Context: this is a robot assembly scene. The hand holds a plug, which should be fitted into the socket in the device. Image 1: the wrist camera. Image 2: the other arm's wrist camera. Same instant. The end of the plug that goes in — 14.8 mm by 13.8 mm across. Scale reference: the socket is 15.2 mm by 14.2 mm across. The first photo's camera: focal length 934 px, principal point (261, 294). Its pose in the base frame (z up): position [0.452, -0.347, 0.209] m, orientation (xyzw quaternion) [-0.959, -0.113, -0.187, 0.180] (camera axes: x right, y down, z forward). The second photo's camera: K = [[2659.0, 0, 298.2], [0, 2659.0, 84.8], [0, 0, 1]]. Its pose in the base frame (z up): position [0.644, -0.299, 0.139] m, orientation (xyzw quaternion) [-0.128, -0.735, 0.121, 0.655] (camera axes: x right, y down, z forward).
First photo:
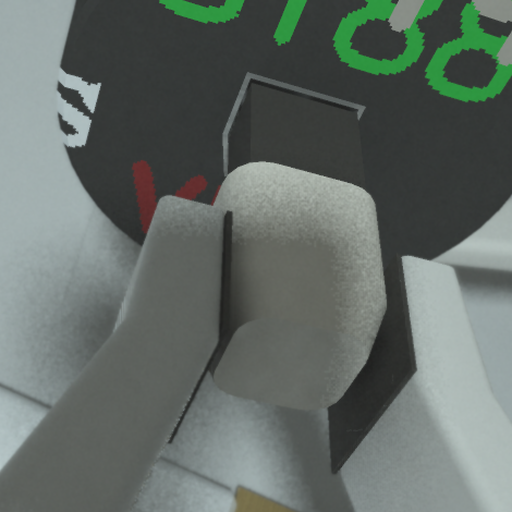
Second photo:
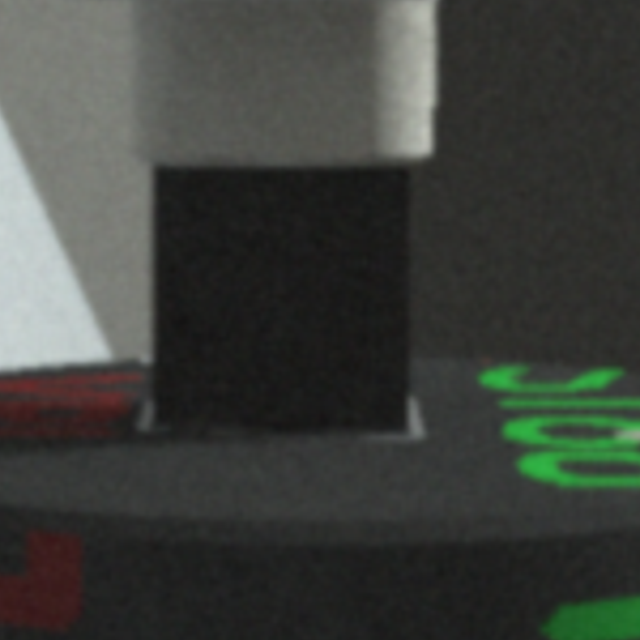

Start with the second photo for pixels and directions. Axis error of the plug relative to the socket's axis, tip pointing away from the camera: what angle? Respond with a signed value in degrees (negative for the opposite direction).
0
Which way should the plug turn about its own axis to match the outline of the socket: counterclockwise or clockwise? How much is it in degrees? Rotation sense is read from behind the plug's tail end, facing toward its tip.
0 deg
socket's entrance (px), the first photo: (284, 140)
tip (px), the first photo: (284, 142)
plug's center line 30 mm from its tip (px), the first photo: (288, 322)
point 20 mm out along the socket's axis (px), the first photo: (286, 252)
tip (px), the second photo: (280, 408)
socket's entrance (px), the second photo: (280, 416)
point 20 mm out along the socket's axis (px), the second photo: (281, 81)
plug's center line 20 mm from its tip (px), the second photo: (281, 73)
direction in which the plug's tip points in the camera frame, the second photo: [0.00, 1.00, 0.03]
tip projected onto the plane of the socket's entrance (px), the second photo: (280, 416)
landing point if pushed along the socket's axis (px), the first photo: (284, 140)
